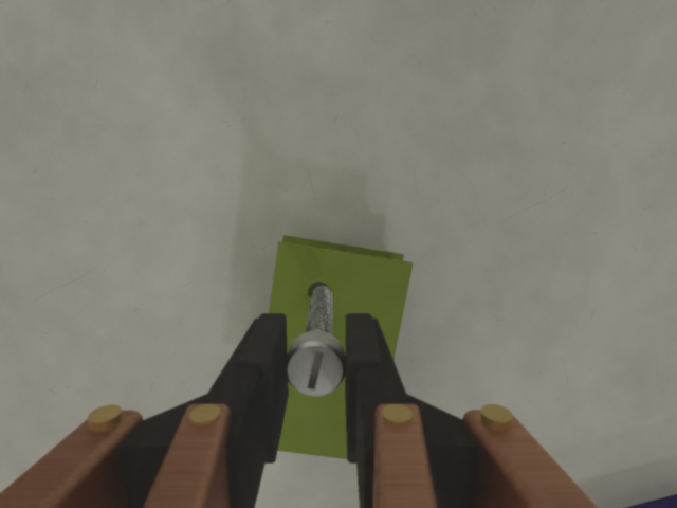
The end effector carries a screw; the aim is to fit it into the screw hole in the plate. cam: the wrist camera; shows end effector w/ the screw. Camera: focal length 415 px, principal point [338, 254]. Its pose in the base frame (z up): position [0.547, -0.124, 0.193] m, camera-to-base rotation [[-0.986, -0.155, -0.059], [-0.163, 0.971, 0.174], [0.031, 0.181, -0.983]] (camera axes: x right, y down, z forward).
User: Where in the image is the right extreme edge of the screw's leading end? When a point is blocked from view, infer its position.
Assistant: [332, 295]

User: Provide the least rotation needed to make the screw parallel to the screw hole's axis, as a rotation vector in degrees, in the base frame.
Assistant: [4, -1, 0]

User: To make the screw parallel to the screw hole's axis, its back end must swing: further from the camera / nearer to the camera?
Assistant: nearer

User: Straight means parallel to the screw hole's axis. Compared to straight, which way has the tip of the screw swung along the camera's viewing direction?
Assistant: Toward the camera

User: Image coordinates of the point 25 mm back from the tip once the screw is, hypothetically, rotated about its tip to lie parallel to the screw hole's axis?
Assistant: [322, 317]

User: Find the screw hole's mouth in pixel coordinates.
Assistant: [318, 292]

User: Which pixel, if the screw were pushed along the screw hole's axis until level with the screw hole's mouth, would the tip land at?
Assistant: [322, 290]

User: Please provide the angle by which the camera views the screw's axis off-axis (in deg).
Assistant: 20

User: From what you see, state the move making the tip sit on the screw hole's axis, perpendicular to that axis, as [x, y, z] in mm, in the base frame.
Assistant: [1.4, 1.3, 0.0]

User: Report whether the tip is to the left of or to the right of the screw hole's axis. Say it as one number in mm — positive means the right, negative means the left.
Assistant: 1.6

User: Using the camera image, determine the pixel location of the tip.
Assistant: [322, 295]

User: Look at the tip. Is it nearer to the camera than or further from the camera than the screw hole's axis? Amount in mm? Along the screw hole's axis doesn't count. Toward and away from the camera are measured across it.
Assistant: 1.1 mm nearer

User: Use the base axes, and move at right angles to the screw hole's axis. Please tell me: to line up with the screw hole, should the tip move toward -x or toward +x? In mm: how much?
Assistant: 1.4 mm +x

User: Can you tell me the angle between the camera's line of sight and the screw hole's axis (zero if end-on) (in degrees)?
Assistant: 16

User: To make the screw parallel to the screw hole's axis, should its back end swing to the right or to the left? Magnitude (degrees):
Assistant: 1° right

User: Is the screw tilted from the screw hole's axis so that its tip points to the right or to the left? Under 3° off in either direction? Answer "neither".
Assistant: neither
